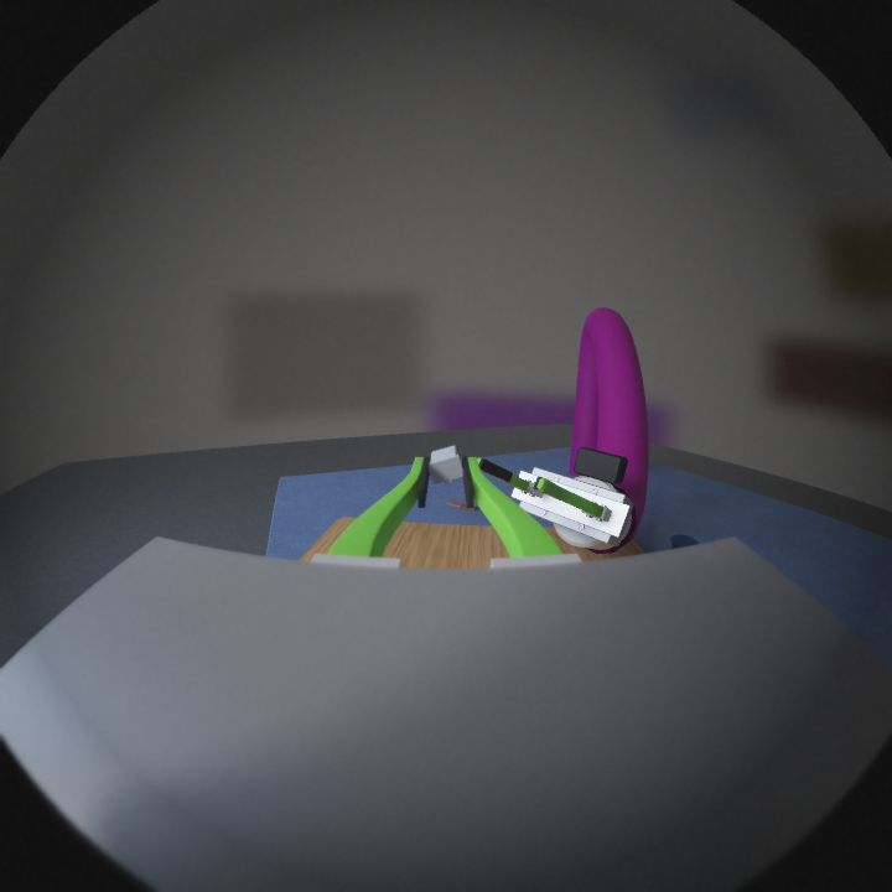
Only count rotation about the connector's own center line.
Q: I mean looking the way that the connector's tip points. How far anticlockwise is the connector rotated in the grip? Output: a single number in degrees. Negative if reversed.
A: 17
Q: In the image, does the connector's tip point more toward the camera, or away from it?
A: Away
